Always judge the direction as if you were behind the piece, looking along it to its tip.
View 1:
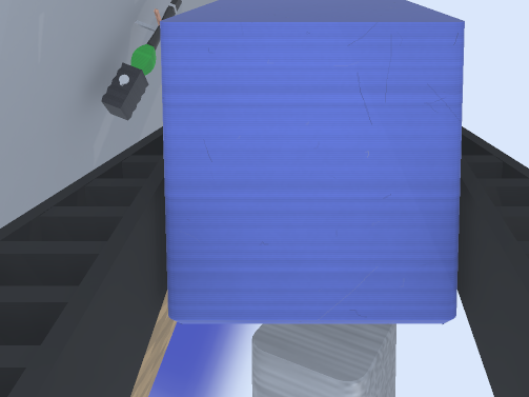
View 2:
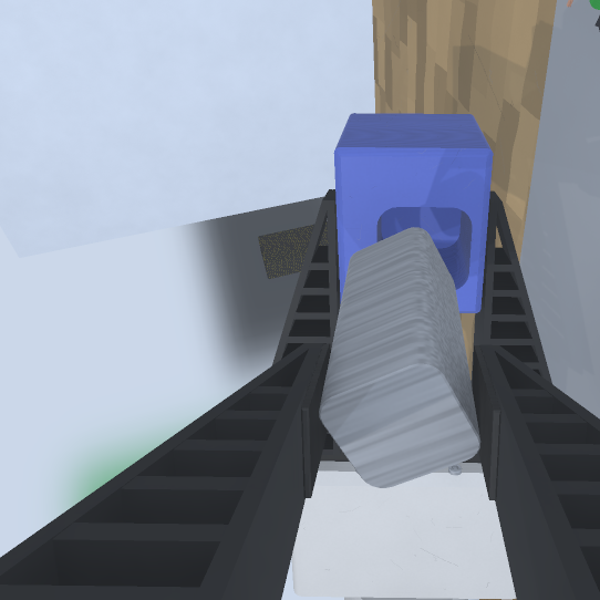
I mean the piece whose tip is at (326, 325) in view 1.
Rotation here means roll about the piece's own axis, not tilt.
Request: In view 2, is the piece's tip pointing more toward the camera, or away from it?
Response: Away

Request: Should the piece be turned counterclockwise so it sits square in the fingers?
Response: No

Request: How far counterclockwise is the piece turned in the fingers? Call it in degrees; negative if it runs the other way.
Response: 27
